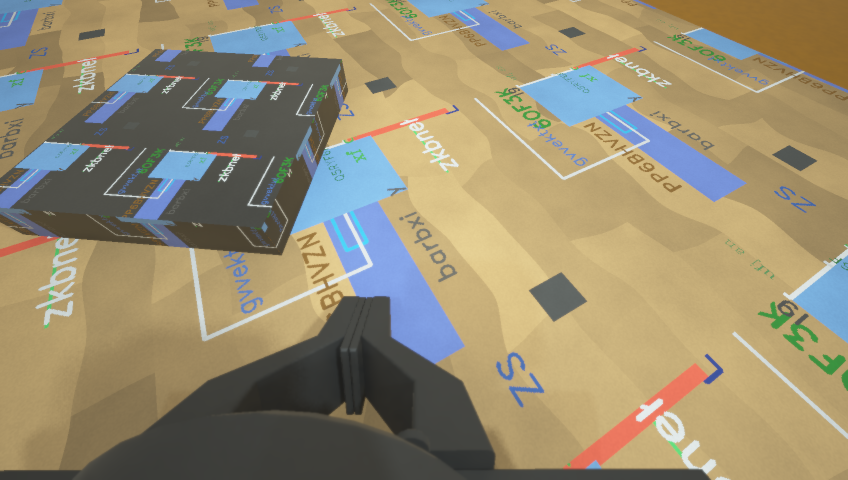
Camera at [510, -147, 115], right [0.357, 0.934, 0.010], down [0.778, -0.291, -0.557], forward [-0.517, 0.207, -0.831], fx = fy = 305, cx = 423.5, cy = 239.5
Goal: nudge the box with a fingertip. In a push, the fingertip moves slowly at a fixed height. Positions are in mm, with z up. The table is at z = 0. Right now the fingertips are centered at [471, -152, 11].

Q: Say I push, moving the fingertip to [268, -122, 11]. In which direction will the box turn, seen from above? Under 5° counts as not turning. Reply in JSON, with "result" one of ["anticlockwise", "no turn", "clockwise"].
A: {"result": "anticlockwise"}

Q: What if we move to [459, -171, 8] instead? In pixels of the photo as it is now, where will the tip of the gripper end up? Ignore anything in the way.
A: [307, 314]
